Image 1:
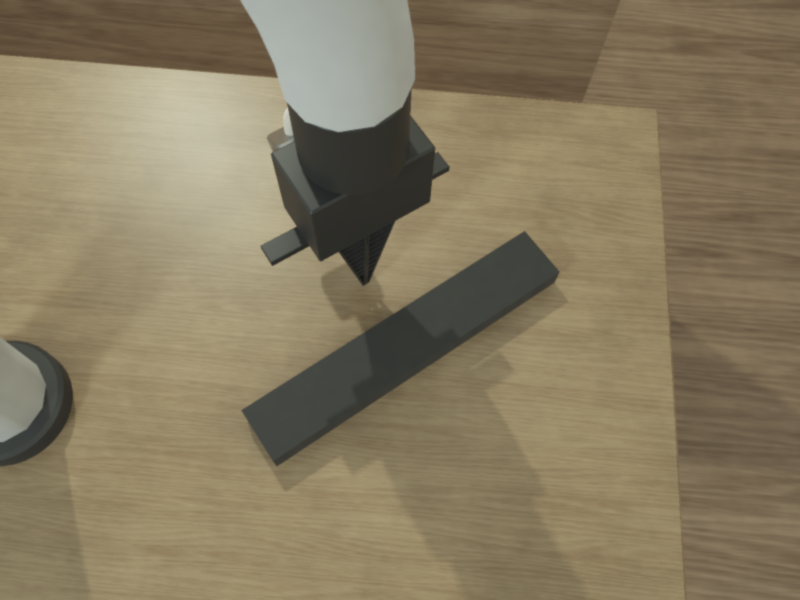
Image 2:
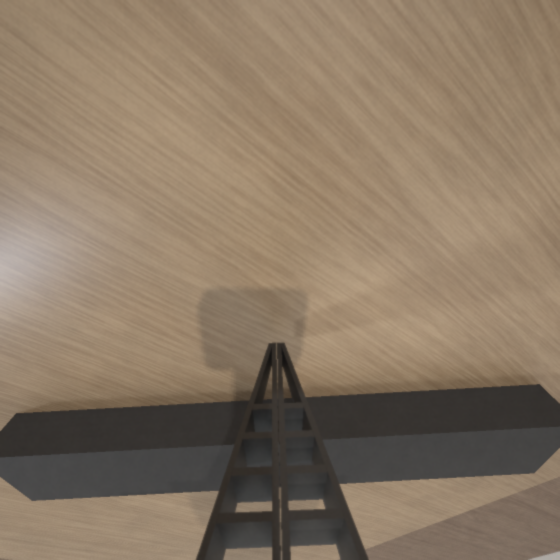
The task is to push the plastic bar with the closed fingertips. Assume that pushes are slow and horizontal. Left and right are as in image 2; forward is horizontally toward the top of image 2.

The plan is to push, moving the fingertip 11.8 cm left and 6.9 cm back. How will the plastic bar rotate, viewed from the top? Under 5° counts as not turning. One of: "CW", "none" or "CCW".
CCW

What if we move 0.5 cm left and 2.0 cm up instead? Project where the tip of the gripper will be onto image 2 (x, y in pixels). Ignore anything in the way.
[263, 400]
